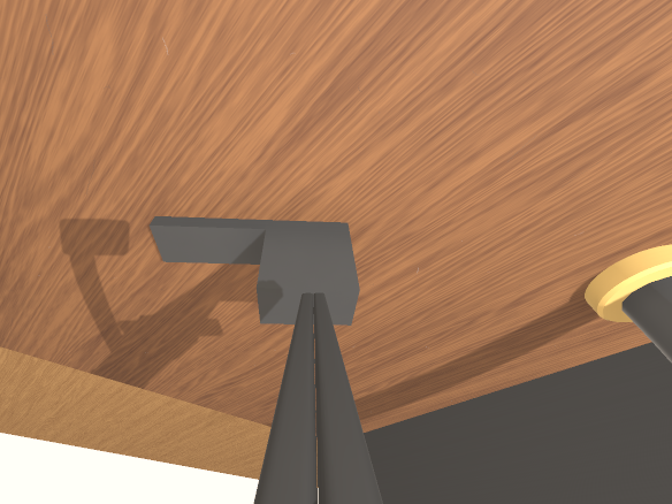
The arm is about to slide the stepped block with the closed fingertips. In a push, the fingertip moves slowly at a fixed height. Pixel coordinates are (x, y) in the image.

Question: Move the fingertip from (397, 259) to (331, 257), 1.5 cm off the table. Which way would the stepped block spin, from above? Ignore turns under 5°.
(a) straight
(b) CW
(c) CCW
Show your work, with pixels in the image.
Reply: In the image, it goes mostly left.
The center of mass is at (288, 264). Projected to the push's height, it's at (289, 251).
The push's line passes through the center of mass.
Pushing left, through the center of mass, slides it with almost no turn.
Answer: a
